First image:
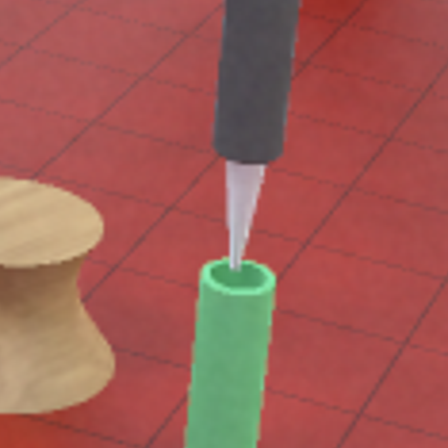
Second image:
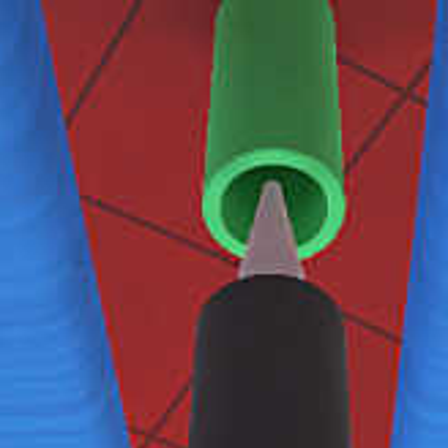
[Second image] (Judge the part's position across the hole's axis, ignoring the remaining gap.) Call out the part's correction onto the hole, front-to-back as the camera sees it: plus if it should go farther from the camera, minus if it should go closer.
+3.7 mm
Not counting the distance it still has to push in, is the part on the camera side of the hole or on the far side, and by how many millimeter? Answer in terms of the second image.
On the camera side, 3.7 mm.
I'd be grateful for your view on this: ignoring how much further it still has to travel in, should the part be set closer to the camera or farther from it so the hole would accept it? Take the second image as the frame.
farther
